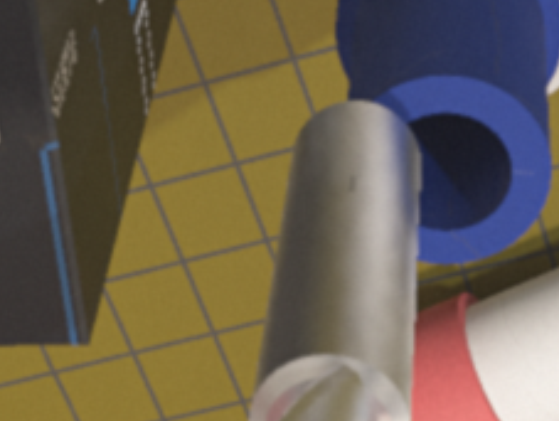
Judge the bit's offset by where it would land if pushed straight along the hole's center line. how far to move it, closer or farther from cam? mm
farther, 2.7 mm

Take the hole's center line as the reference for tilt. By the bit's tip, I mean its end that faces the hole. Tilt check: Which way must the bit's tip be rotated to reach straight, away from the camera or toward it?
The tip must be rotated 5.8° toward the camera.

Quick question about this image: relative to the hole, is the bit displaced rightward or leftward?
It's displaced leftward.

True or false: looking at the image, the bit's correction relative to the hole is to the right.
True
